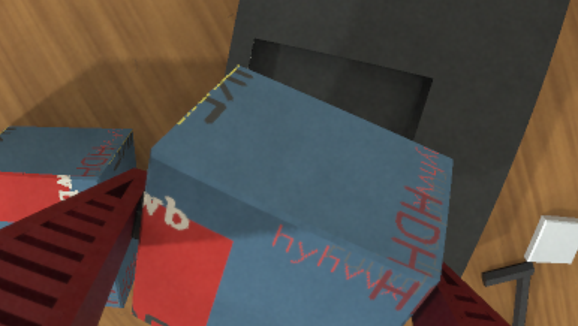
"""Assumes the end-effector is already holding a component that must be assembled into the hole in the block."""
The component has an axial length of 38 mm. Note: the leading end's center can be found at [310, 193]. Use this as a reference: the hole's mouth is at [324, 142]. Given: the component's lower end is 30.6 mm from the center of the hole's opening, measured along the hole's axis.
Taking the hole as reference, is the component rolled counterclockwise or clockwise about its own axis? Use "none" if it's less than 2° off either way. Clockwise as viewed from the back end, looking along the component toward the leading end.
Clockwise
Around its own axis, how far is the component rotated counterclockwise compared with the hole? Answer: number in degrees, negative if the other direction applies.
-6
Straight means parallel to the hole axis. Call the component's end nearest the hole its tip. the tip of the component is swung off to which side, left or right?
right
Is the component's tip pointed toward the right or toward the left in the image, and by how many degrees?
Toward the right, 20°
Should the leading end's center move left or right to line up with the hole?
Right
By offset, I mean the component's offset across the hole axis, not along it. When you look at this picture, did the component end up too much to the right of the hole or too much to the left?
left
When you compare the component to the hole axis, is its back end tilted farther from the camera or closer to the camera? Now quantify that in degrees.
Farther, 5°
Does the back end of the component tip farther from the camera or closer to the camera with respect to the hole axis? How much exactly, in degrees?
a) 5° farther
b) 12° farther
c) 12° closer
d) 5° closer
a
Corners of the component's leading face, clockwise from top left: [241, 67], [448, 158], [364, 292], [202, 218]
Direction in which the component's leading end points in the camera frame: [0.32, -0.48, 0.82]
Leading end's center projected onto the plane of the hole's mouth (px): [305, 142]
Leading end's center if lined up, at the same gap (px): [333, 192]
